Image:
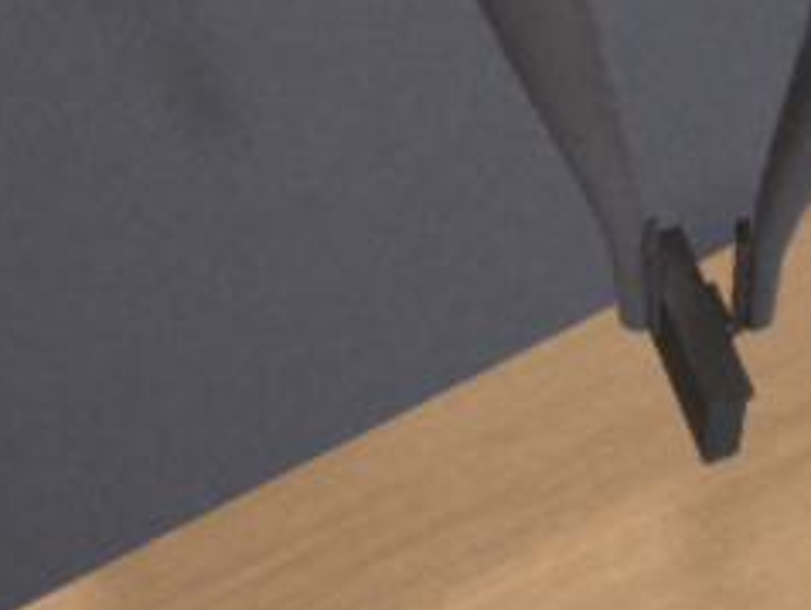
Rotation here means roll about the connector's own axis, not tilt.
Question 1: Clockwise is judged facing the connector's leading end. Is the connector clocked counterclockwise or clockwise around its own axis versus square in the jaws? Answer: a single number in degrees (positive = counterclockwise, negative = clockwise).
-20.9
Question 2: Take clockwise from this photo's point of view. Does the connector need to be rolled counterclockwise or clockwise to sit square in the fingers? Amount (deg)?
clockwise, 20.9°
